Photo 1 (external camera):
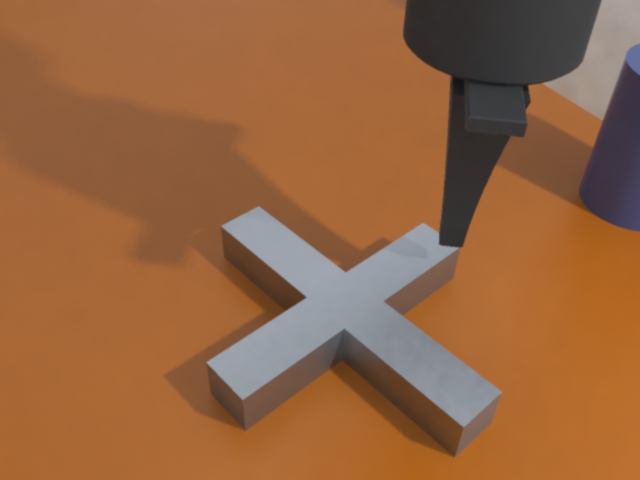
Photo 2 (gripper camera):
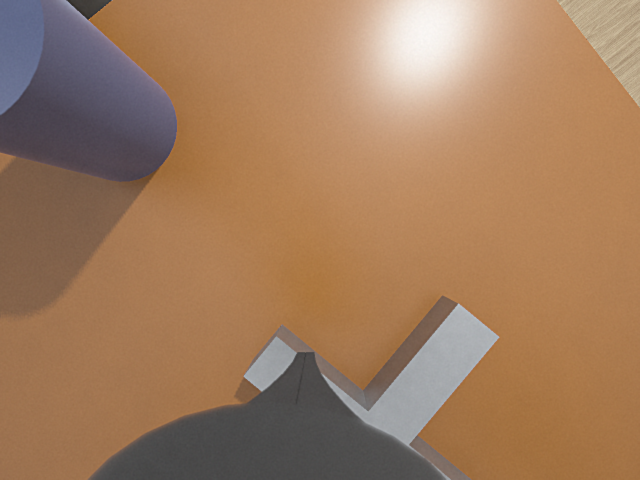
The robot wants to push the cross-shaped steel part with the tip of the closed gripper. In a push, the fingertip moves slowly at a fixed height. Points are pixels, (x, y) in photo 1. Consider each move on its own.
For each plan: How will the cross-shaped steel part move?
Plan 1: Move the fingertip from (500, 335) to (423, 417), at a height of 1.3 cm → It slides, and turns clockwise by about 20° (seen from above).
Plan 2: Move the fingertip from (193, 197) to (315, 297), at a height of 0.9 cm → It slides along with almost no turn.
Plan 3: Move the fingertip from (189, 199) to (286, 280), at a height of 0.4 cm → It slides along with almost no turn.
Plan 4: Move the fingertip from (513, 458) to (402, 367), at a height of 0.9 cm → It slides along with almost no turn.
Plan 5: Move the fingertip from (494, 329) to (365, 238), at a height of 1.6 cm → It slides, and turns counterclockwise by about 30° (seen from above).
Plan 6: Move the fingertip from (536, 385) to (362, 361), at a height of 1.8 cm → It slides, and turns clockwise by about 25° (seen from above).
